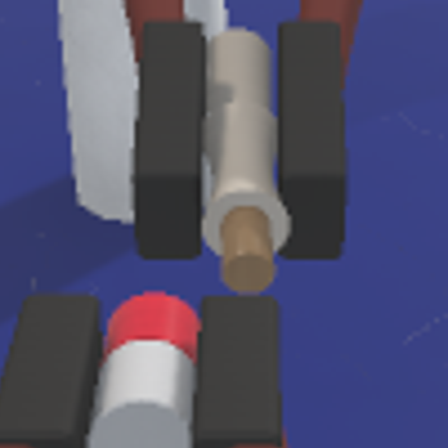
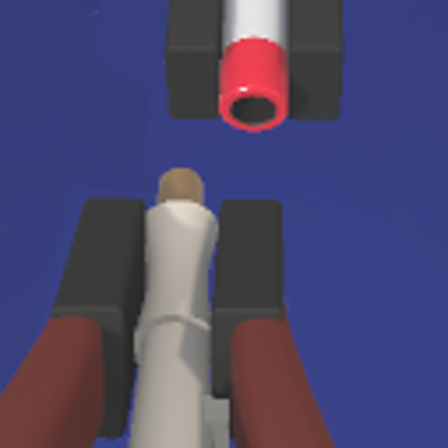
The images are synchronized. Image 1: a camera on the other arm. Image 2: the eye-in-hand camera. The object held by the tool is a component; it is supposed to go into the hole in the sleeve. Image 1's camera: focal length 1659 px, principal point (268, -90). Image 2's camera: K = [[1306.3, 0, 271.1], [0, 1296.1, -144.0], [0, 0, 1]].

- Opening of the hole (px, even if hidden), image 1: (154, 335)
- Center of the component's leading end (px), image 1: (248, 274)
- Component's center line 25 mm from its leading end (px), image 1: (242, 162)
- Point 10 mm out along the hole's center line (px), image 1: (159, 295)
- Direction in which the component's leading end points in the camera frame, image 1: [0.05, 0.44, -0.90]
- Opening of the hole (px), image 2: (253, 110)
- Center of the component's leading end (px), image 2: (180, 183)
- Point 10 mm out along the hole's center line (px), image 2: (252, 160)
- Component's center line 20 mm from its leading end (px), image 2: (177, 280)
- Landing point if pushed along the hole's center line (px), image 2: (185, 108)
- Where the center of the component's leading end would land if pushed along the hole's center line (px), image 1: (247, 331)

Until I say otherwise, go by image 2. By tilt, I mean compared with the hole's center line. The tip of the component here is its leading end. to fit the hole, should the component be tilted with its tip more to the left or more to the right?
right

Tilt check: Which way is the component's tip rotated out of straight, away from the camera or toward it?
The tip is rotated 12° away from the camera.

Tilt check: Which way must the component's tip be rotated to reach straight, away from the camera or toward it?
The tip must be rotated 12° toward the camera.

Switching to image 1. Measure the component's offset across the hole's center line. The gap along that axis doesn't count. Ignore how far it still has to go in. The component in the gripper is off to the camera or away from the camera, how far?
To the camera, 1 mm.

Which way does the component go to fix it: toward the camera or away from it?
Away from the camera, 1 mm.

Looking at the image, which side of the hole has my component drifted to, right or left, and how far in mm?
Right, 11 mm

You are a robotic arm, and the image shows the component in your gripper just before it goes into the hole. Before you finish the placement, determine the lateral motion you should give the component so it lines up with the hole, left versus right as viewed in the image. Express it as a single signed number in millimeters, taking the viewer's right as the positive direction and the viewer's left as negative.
-11 mm
